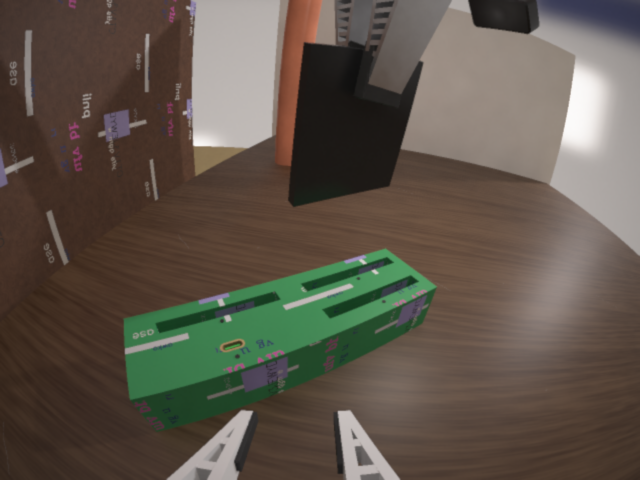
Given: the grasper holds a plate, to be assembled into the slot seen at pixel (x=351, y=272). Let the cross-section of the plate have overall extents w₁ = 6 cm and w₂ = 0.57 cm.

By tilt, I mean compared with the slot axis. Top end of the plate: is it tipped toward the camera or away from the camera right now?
toward
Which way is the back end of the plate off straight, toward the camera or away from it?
Toward the camera, by 11°.
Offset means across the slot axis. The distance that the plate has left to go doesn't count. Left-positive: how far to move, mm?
-10.3 mm
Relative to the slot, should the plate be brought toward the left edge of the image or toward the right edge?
It should be brought toward the right edge.
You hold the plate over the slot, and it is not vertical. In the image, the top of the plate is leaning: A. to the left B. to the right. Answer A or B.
B
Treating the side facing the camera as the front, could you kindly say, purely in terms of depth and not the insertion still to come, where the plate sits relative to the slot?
Behind it
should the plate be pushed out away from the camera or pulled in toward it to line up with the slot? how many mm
pulled in toward the camera, 6.1 mm
